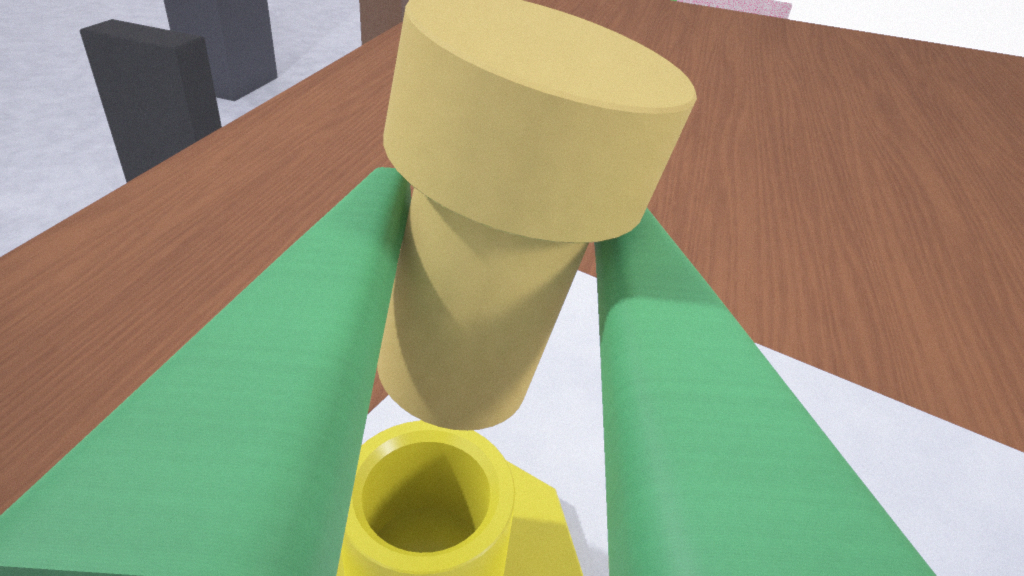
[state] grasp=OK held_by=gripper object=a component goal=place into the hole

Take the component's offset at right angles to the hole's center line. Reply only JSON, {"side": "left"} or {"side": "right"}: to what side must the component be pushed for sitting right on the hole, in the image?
{"side": "left"}
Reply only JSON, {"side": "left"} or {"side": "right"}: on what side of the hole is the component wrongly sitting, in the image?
{"side": "right"}
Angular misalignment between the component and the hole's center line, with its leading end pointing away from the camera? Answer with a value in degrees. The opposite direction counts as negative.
-0.7
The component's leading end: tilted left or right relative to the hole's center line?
left
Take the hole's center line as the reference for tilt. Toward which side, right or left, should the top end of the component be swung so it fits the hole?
left
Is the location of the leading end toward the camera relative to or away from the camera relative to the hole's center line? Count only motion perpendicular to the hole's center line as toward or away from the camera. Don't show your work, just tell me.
toward
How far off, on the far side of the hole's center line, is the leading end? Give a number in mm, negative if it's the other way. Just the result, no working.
-3.4
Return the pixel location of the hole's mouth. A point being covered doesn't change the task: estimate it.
(426, 487)
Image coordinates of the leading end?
(453, 370)
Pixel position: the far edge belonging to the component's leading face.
(453, 321)
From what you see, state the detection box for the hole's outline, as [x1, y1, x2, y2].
[361, 436, 490, 547]
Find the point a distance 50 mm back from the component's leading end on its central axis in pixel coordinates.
(530, 123)
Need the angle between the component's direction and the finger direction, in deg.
103.8 degrees
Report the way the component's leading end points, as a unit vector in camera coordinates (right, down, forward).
[-0.27, 0.78, 0.57]
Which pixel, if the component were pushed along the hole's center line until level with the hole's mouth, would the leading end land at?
(447, 500)
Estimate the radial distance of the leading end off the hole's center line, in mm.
5.8 mm
